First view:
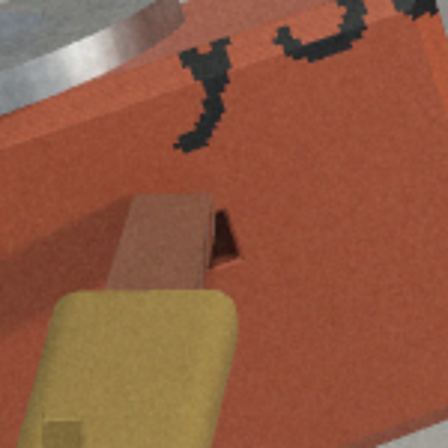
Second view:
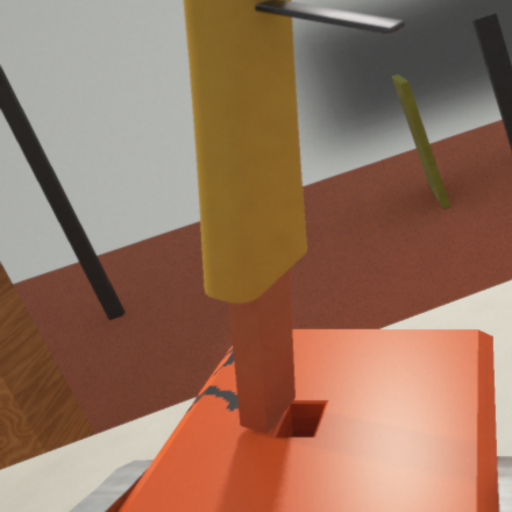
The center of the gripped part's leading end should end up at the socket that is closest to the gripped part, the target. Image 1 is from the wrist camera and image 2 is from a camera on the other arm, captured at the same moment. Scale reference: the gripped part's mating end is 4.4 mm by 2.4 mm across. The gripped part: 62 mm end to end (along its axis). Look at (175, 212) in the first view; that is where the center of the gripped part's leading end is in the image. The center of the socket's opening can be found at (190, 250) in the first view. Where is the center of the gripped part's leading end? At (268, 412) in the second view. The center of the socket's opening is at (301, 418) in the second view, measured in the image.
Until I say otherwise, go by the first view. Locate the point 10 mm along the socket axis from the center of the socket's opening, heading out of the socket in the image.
(199, 309)
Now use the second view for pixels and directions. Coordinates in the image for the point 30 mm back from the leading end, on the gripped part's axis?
(244, 50)
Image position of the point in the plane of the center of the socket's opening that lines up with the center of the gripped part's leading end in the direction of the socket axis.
(269, 418)
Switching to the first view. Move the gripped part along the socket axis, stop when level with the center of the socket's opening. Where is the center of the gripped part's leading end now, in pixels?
(174, 209)
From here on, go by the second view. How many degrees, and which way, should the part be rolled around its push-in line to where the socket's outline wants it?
17° counterclockwise.
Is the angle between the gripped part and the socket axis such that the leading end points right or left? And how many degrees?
Left, 1°
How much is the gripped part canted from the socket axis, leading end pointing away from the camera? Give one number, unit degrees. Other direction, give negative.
+11
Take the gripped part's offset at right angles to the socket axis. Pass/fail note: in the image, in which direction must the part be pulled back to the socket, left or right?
Right
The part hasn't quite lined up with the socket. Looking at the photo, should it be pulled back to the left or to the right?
It should be pulled back to the right.
